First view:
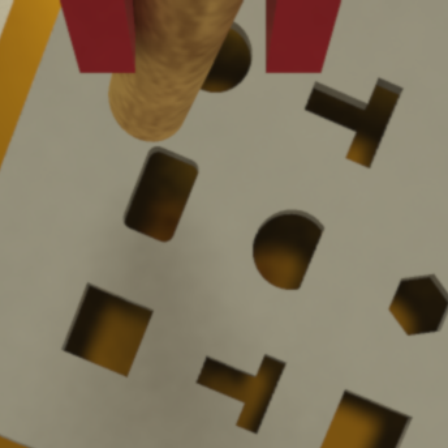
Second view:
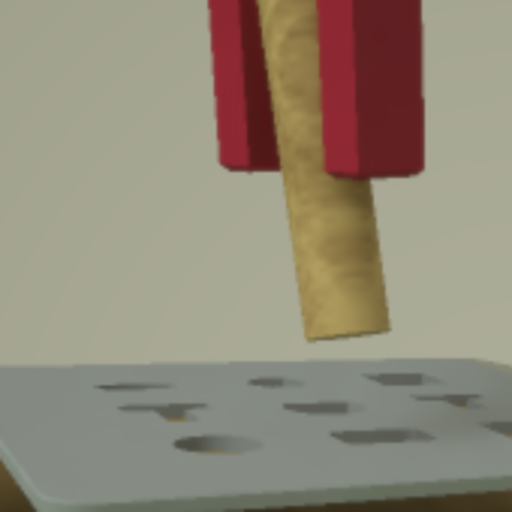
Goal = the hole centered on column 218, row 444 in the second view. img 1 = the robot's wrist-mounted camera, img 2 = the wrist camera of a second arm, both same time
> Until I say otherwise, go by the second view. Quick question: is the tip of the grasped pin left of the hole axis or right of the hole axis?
right
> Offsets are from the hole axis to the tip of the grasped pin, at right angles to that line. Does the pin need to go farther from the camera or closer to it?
Closer to the camera, by 2.0 mm.
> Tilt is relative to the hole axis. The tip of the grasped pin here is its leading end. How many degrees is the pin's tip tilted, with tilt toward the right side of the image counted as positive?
8°
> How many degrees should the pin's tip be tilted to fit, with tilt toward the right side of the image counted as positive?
-8°
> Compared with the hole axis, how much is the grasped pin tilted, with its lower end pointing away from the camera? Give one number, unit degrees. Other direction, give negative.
-11
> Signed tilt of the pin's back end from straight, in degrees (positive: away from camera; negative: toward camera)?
+11°
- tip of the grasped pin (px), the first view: (148, 99)
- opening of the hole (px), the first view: (215, 54)
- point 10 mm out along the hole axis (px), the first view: (217, 23)
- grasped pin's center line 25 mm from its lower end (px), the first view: (179, 14)
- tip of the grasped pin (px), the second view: (348, 335)
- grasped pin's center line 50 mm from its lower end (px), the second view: (304, 11)
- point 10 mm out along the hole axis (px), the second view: (217, 381)
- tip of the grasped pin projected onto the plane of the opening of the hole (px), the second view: (346, 443)
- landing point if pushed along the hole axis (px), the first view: (155, 144)
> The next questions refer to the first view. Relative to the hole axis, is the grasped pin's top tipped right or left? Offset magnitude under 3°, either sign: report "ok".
right
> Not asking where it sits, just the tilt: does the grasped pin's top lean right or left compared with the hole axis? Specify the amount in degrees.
right, 14°
